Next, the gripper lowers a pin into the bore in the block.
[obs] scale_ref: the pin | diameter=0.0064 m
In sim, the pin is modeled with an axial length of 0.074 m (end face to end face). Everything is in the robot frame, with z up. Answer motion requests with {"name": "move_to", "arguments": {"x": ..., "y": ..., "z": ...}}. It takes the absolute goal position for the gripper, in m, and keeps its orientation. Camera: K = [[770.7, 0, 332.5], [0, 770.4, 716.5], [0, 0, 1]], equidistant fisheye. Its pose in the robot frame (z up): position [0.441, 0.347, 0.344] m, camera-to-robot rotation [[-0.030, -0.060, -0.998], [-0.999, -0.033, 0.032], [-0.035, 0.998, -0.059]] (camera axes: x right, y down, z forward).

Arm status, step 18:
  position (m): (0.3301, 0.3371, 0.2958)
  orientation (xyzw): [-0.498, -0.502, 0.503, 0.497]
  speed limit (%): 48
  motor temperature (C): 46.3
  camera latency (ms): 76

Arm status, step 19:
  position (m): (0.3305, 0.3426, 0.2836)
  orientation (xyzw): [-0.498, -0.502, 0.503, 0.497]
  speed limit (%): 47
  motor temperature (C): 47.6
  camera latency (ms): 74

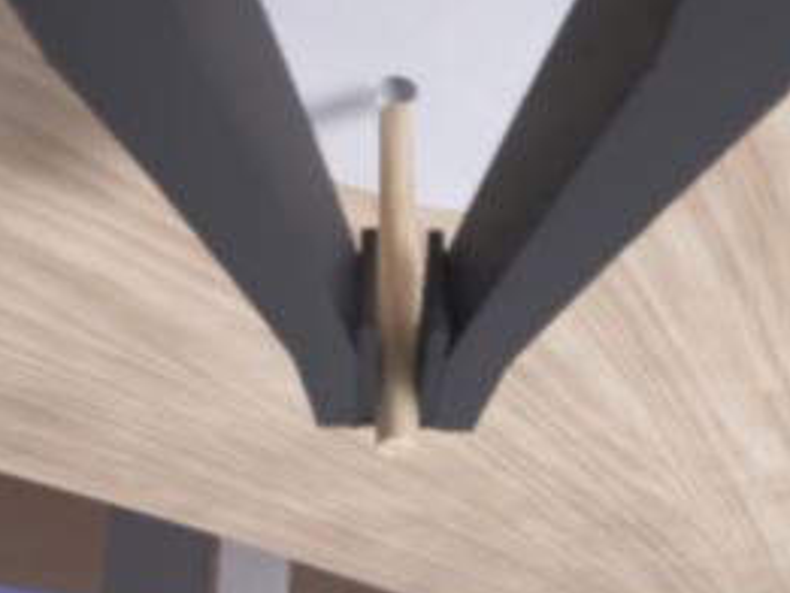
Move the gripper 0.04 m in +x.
{"name": "move_to", "arguments": {"x": 0.3705, "y": 0.3426, "z": 0.2836}}
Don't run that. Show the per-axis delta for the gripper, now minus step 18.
(0.0004, 0.0055, -0.0122)
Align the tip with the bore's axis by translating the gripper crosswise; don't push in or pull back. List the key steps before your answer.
Now at (0.3305, 0.3426, 0.2836)
Move by (-0.0005, -0.0001, 0.0000)
x: 0.3305 - 0.0005 = 0.3300
y: 0.3426 - 0.0001 = 0.3425
z: 0.2836 + 0.0000 = 0.2836
=> {"name": "move_to", "arguments": {"x": 0.3300, "y": 0.3425, "z": 0.2836}}
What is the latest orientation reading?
[-0.498, -0.502, 0.503, 0.497]
